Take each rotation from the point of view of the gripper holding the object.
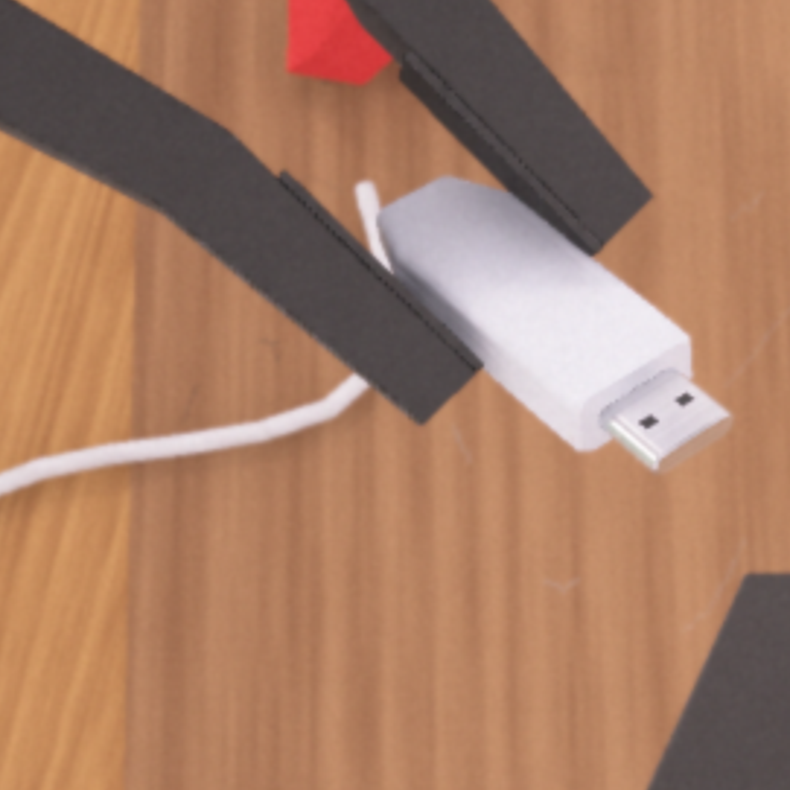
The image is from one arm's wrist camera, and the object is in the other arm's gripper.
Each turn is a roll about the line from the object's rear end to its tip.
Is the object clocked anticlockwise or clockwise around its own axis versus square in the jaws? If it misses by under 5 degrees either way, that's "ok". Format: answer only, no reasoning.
anticlockwise
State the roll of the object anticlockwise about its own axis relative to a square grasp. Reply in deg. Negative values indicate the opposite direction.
22
